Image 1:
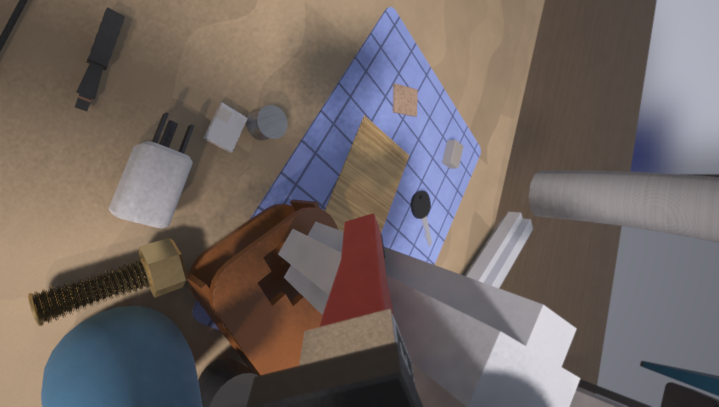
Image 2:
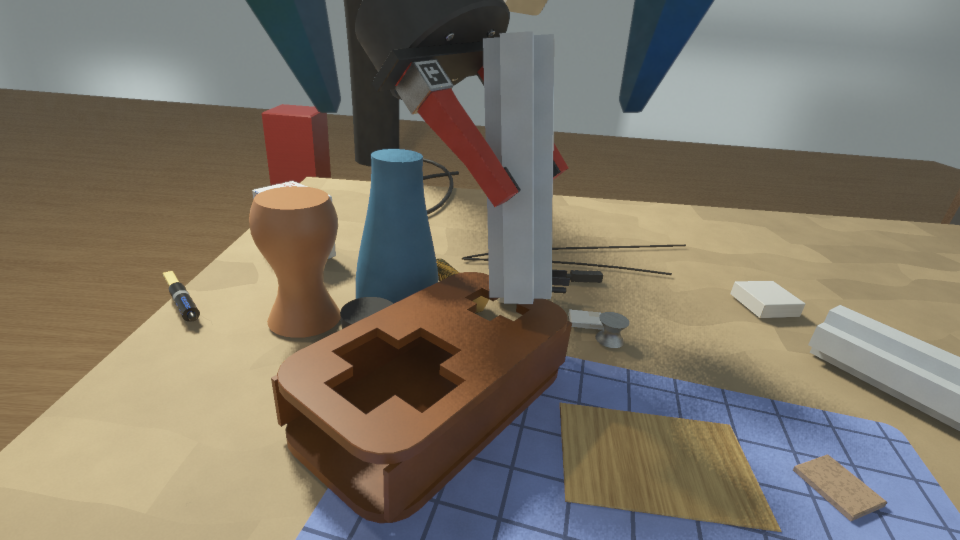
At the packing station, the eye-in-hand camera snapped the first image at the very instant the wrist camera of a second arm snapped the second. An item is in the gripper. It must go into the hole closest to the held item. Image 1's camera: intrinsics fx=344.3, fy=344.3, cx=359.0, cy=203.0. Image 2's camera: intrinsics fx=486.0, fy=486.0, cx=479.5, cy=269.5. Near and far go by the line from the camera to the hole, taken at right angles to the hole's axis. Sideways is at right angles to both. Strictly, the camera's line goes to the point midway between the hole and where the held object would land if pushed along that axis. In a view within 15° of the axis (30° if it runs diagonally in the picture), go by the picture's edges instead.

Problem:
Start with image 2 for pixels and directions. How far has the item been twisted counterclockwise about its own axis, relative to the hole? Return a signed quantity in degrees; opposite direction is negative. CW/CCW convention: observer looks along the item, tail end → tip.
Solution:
+29

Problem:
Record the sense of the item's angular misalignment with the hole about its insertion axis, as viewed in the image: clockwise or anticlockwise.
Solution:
anticlockwise

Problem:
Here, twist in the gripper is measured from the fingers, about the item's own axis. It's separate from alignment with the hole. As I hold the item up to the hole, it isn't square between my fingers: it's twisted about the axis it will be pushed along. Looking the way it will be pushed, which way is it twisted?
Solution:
Counterclockwise

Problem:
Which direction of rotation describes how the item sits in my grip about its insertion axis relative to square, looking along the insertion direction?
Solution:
Counterclockwise

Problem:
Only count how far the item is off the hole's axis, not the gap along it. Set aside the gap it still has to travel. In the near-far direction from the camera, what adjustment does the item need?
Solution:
Move it farther from the camera.

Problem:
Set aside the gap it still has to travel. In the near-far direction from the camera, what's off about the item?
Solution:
It's too near the camera.

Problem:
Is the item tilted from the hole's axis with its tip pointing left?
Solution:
No

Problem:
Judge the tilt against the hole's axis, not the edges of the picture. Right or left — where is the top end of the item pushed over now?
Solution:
It is pushed over to the left.

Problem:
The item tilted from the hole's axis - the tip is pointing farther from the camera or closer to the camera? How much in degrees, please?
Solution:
11° closer

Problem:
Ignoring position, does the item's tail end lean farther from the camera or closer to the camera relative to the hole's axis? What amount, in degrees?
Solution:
11° farther

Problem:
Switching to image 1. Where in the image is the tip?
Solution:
[311, 255]

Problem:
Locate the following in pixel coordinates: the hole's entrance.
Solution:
[290, 273]

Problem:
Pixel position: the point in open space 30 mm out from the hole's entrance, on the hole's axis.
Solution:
[319, 285]

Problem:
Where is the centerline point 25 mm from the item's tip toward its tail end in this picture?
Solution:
[328, 265]

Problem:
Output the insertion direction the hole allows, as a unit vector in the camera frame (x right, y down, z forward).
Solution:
[-0.66, -0.06, 0.75]

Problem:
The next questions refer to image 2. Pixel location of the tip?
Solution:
[521, 293]

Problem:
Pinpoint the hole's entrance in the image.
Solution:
[497, 303]

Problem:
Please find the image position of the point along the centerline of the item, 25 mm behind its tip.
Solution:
[520, 252]

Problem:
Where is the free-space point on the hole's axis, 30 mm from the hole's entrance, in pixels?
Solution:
[501, 259]

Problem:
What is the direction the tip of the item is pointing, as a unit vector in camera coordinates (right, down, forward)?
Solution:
[0.03, 0.96, 0.26]

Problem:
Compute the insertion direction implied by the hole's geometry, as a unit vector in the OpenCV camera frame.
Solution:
[-0.08, 0.89, 0.46]

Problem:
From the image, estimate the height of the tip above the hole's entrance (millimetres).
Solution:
10

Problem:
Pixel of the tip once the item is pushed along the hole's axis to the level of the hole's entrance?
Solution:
[519, 307]

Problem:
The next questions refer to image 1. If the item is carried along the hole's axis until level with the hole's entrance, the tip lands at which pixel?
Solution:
[302, 252]

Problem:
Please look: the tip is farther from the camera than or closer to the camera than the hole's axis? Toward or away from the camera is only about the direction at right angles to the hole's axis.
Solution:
Farther

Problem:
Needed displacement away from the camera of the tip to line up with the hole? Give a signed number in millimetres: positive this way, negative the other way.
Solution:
-3
